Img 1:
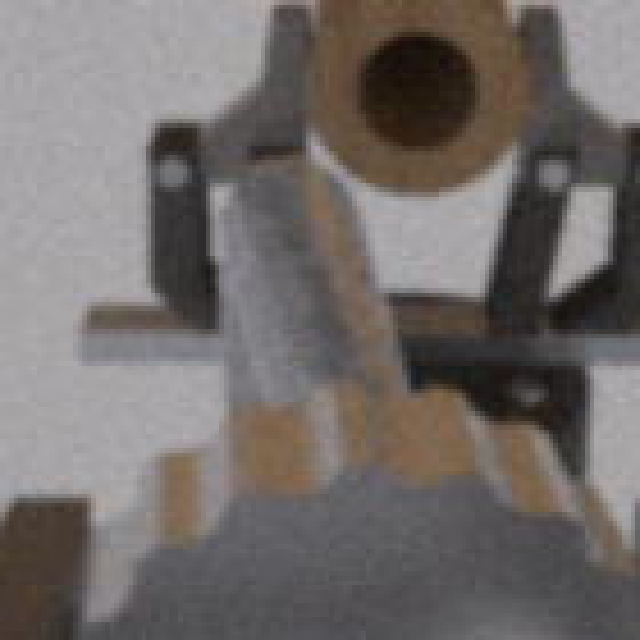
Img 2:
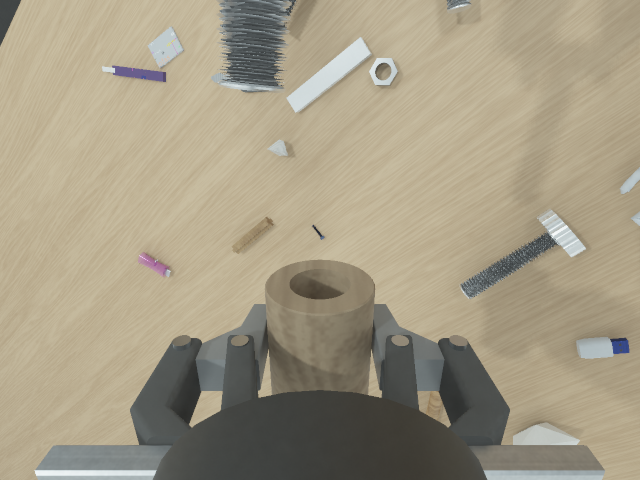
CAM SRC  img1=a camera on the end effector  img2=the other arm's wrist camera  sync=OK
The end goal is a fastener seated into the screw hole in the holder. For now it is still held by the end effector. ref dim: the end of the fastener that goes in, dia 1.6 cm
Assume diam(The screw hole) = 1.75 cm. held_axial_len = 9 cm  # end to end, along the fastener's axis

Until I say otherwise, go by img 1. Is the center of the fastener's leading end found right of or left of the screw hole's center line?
Left

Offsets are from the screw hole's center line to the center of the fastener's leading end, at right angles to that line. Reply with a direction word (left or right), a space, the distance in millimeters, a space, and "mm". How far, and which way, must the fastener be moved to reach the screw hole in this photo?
right 15.6 mm

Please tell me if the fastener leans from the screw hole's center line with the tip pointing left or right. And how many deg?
Left, 6°

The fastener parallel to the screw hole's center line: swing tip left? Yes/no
No

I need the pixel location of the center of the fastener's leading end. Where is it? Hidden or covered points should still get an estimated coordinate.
(289, 222)

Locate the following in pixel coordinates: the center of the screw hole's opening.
(417, 92)

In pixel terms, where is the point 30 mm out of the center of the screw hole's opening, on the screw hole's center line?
(424, 159)

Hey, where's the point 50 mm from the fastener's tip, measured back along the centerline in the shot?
(322, 435)

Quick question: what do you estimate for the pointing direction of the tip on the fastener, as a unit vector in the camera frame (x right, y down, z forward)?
[-0.10, -0.33, 0.94]

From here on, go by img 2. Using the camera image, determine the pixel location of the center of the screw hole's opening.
(320, 283)

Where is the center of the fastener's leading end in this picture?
(252, 89)

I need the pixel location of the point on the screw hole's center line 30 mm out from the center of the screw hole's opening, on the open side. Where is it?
(320, 179)

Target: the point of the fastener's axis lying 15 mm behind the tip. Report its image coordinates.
(254, 14)

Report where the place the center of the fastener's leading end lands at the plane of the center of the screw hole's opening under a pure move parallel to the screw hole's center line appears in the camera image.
(265, 283)

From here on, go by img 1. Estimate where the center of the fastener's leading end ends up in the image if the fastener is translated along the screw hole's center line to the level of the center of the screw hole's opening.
(305, 94)
